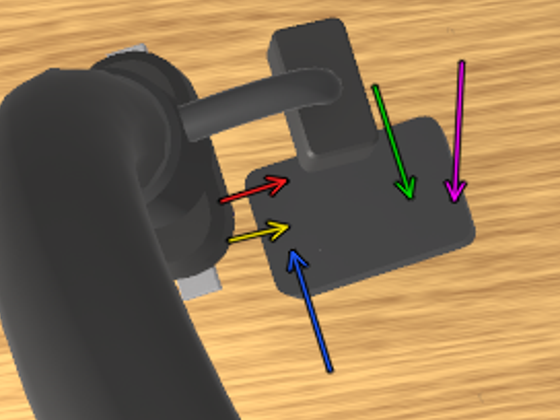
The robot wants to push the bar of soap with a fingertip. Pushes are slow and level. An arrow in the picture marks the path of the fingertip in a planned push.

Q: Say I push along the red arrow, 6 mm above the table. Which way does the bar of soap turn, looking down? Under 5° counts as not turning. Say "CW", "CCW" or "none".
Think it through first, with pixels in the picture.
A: The push goes from (221, 201) to (285, 180).
In the picture, it goes mostly right.
The center of mass is at (362, 208).
The push's line passes above the center of mass.
Pushing right, above the center of mass, turns it clockwise.
Answer: CW
